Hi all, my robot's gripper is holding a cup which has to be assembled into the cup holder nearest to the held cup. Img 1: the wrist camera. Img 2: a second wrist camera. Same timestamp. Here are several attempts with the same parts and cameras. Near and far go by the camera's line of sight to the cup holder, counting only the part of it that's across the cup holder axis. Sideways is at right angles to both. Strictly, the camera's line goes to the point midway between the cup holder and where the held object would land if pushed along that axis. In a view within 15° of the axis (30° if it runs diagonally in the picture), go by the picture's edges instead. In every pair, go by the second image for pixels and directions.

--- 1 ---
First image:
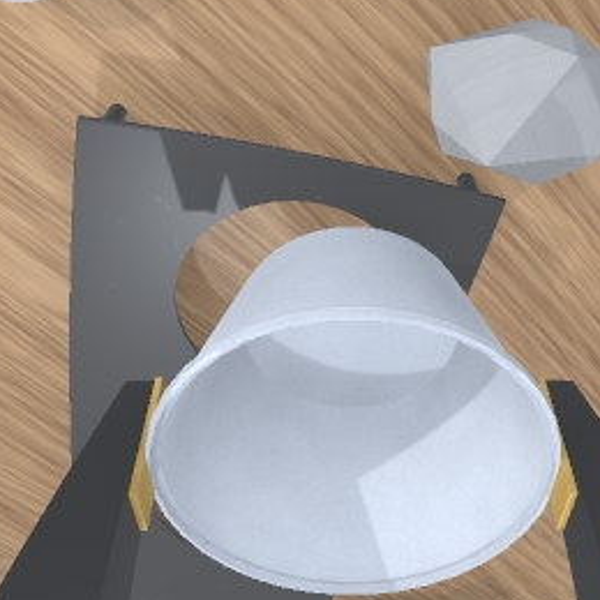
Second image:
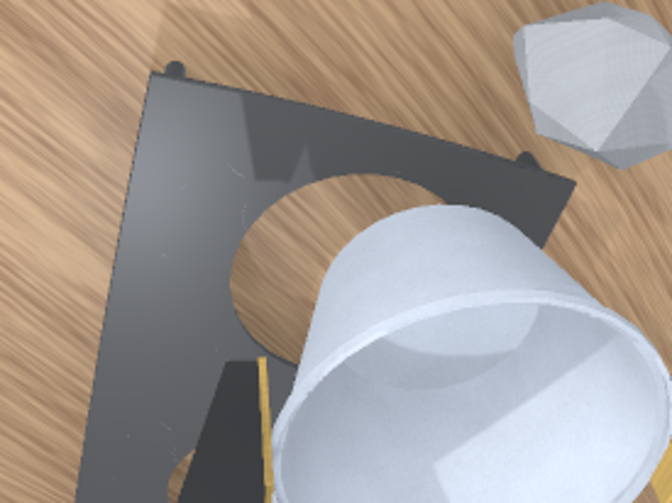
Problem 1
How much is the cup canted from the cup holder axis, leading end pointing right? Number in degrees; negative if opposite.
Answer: 1
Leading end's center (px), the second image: [433, 305]
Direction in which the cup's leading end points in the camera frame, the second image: [0.03, -0.70, 0.71]

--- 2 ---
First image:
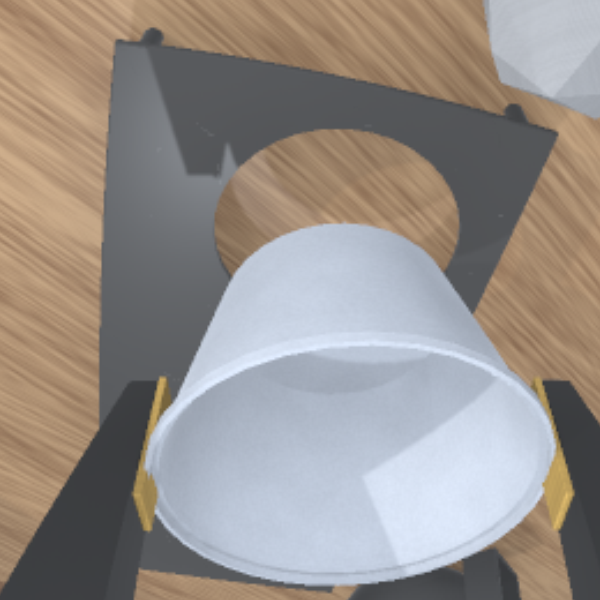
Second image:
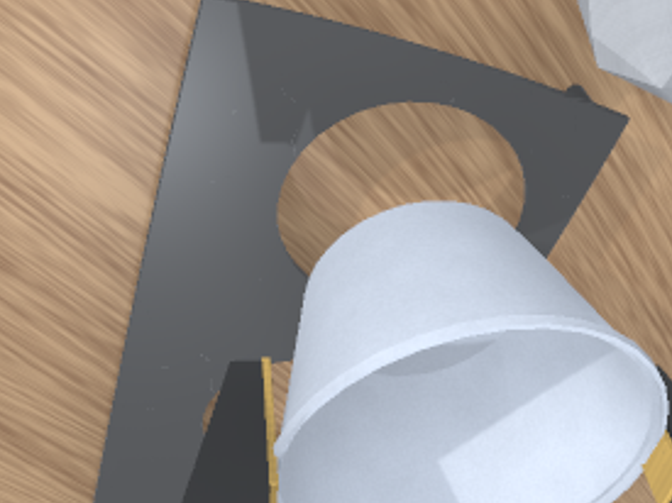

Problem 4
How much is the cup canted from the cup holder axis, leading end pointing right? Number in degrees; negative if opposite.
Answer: -3
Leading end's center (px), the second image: [420, 296]
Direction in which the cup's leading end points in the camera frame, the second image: [-0.04, -0.77, 0.64]

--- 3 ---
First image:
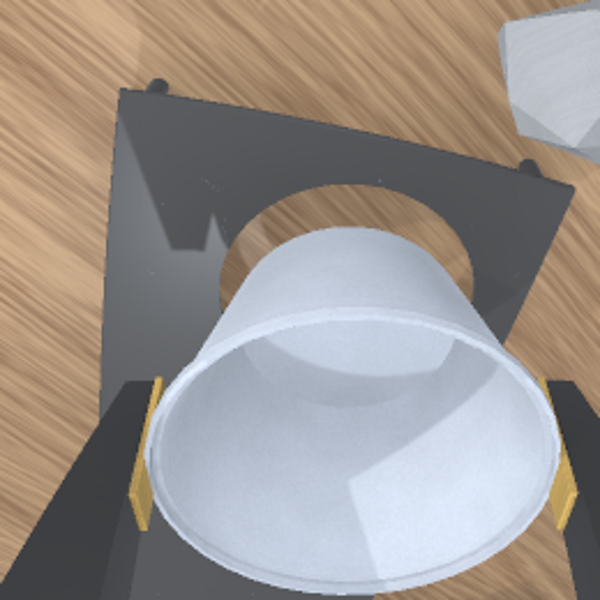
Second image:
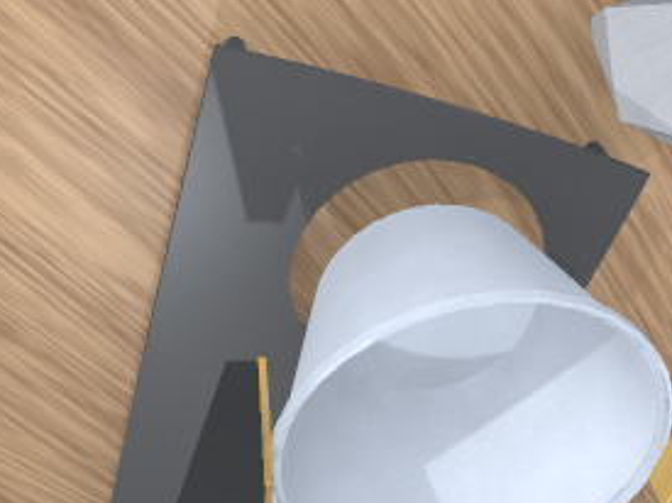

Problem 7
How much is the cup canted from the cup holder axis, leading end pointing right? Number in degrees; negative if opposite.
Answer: 0
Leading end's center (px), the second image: [429, 305]
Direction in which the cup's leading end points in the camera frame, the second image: [0.01, -0.70, 0.71]

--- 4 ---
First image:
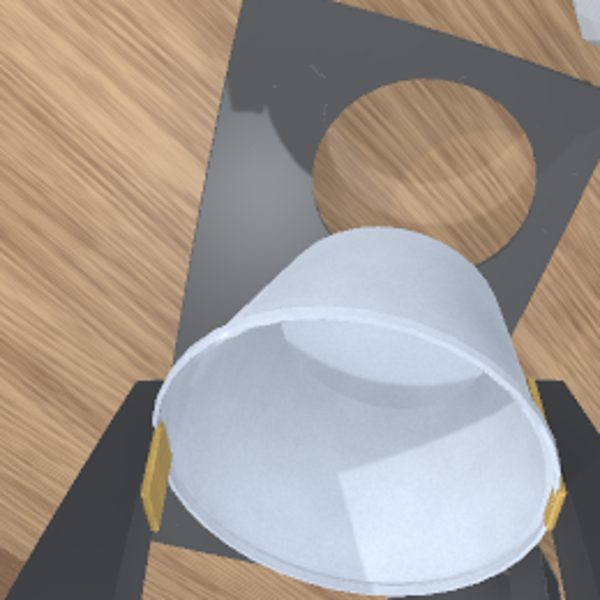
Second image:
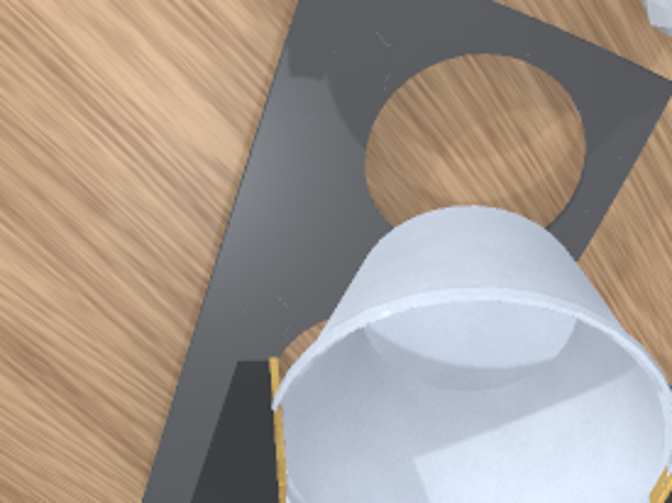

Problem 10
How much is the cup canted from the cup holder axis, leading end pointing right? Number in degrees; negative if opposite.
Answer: 9
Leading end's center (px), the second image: [468, 306]
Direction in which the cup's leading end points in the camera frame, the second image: [0.22, -0.70, 0.68]
